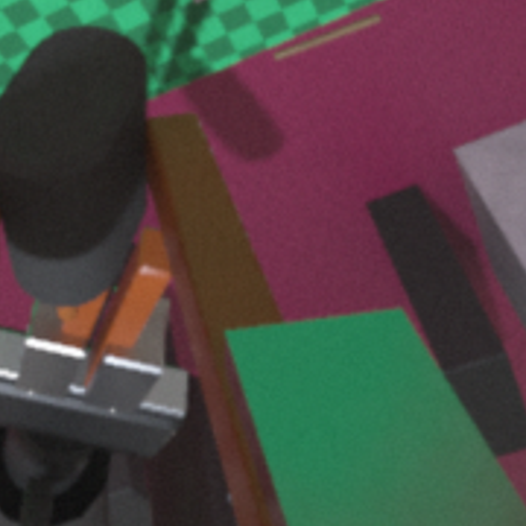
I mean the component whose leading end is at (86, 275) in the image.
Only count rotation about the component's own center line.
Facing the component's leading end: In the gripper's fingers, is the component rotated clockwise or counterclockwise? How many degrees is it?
30° counterclockwise
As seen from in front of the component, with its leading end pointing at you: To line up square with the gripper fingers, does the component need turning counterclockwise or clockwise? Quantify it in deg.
30° clockwise
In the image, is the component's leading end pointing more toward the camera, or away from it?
away
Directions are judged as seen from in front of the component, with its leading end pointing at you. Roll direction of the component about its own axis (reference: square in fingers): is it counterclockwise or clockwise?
counterclockwise
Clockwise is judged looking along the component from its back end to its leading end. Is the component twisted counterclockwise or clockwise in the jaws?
clockwise
